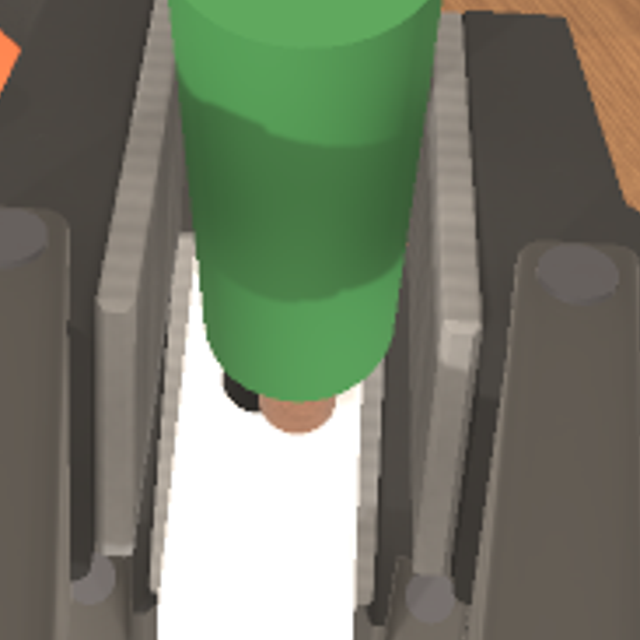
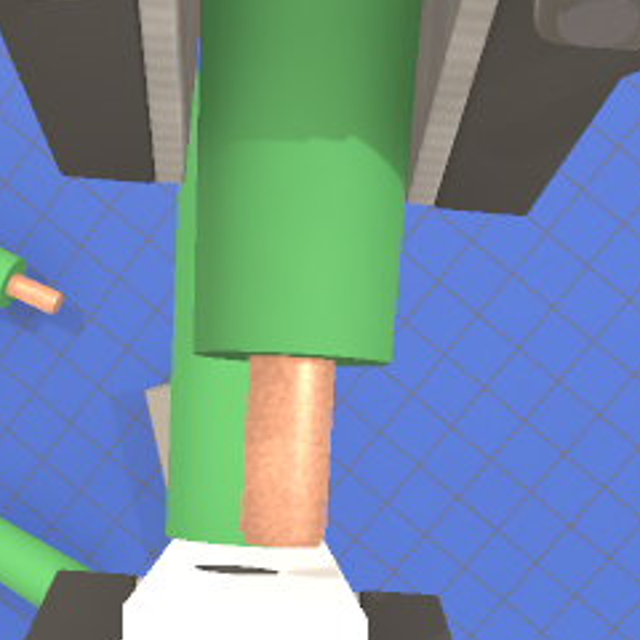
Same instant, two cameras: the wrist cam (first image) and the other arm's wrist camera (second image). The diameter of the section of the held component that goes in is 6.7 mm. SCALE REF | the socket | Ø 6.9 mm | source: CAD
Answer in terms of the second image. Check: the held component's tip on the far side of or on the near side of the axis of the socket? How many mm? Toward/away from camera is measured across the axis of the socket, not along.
4 mm to the near side
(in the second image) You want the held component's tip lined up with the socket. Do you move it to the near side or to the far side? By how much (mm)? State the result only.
4 mm to the far side
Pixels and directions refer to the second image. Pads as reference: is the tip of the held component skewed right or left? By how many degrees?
2 degrees right
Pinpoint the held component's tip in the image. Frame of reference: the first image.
(297,404)
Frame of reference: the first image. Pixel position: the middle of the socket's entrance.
(260,377)
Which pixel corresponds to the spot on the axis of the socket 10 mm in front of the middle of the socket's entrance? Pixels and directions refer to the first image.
(262,319)
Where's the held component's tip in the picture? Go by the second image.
(282,544)
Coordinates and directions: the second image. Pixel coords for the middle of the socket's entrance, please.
(236,569)
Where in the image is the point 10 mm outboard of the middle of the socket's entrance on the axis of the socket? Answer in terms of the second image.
(245,446)
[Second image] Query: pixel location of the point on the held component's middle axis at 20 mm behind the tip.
(295,288)
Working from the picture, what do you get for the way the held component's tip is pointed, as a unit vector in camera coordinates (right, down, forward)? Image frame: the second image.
[-0.05, 1.00, 0.03]
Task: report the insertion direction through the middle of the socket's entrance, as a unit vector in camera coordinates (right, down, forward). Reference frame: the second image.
[-0.07, 1.00, 0.04]
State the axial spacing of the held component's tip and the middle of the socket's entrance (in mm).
3
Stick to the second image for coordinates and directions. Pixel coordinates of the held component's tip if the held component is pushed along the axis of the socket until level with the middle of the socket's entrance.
(279,577)
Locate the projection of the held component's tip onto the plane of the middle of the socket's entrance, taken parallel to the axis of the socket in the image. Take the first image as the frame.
(296,418)
